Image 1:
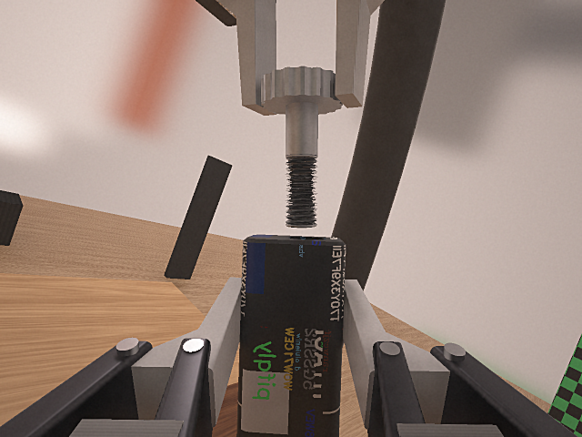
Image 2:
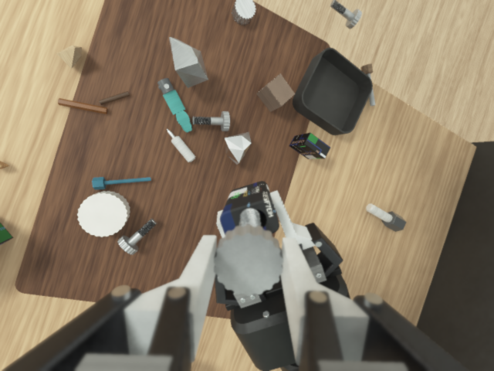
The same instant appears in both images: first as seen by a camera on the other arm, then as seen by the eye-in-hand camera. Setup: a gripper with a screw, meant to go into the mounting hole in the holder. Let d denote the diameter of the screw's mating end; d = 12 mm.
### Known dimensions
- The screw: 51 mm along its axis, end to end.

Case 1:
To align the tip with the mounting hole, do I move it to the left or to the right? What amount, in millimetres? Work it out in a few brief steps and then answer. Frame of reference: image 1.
Tip at (301, 225), mounting hole at (307, 238)
Gap along the axis ≈ 4.1 mm
Pushed straight in, it lands at (300, 237)
Its miss has a component of 6.4 px to the left
Scale that way ≈ 2.76 px/mm
Offset = 6.4 / 2.76 = 2.3 mm
Final answer: 2.3 mm right
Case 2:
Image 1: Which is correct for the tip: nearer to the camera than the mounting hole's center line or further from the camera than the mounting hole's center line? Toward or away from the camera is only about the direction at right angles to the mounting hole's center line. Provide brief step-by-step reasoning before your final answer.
Image 1: tip at (301, 225), mounting hole at (307, 238)
Image 2: tip at (250, 217), mounting hole at (255, 220)
Let g be the gap along the axis, d the offset away from image 1's camera, and s the offset to the right in image 1
s ≈ -2.3 mm
In image 1 it looks 4.4 mm out along the axis: 1.0 g + 0.08 d = 4.4
In image 2 it looks -1.7 mm out along the axis: 0.31 g - 0.91 d - 0.28 s = -1.7
Solving: g = 4.1 mm, d = 4.0 mm
Final answer: Further
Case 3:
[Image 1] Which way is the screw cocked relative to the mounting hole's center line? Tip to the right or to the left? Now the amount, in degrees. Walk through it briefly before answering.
Tip at (301, 225)
50 mm back along its center line: (302, 84)
If it were straight, that would be at (305, 89)
The difference has a component of 3.8 px to the left
At about 2.79 px/mm, that's 3.8 / 2.79 = 1.4 mm
Its tail end leans asin(1.4 / 50) = 2° that way, so its tip points to the right
Final answer: 2° right
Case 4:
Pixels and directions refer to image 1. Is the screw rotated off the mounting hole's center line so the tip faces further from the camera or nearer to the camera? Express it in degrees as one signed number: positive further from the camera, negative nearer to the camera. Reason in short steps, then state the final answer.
If it were straight, the screw would be seen about 88° from end-on
It's seen about 83° from end-on
Its tail end leans 88 - 83 = 5° nearer to the camera, so its tip points further from the camera
Final answer: 5
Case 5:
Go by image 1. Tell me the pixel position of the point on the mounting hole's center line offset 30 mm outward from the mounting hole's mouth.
(310, 153)
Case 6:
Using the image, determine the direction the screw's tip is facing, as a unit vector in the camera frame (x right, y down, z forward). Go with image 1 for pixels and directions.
[-0.01, 0.99, 0.10]
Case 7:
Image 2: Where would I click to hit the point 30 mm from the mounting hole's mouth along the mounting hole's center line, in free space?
(256, 238)
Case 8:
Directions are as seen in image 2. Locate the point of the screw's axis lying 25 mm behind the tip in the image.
(249, 236)
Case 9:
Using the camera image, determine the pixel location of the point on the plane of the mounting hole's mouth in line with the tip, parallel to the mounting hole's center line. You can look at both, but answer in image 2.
(250, 215)
